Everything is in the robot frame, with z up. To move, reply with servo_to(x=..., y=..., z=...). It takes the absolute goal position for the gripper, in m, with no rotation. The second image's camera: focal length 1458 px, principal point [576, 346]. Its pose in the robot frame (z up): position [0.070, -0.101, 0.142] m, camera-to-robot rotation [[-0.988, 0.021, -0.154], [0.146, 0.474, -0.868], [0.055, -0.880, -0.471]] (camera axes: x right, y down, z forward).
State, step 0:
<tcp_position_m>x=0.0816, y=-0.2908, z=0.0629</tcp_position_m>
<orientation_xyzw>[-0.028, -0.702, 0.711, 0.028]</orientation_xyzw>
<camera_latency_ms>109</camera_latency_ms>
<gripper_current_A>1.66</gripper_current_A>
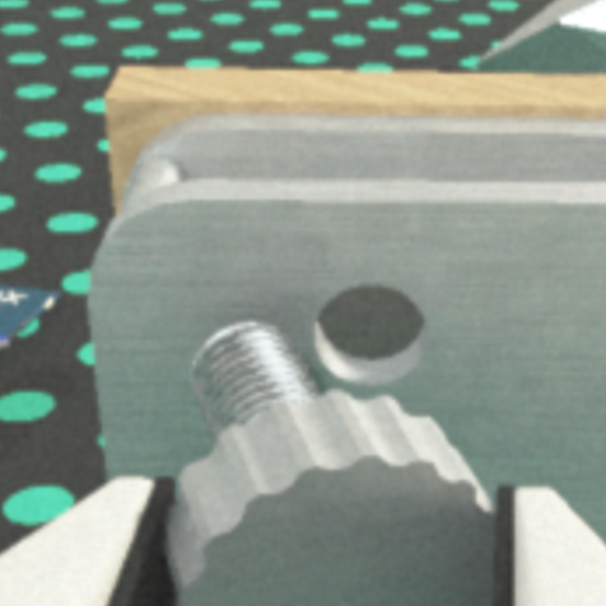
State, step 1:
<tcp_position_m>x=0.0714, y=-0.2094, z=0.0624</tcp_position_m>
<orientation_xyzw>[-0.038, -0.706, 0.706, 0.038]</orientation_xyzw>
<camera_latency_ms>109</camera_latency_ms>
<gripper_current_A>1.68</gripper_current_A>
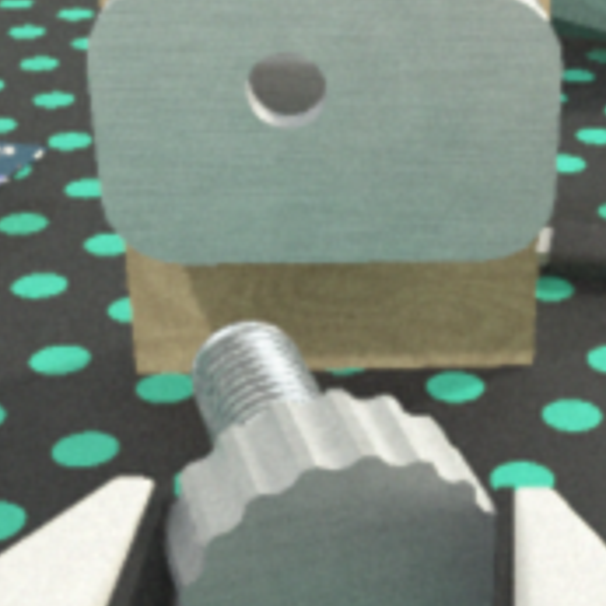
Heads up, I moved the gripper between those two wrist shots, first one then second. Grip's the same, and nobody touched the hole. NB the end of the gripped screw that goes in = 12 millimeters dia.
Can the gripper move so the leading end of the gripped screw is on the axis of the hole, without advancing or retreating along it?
servo_to(x=0.0691, y=-0.2094, z=0.0650)
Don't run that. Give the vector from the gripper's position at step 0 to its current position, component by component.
x=-0.0102, y=0.0814, z=-0.0005
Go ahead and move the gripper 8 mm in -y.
servo_to(x=0.0714, y=-0.2174, z=0.0624)
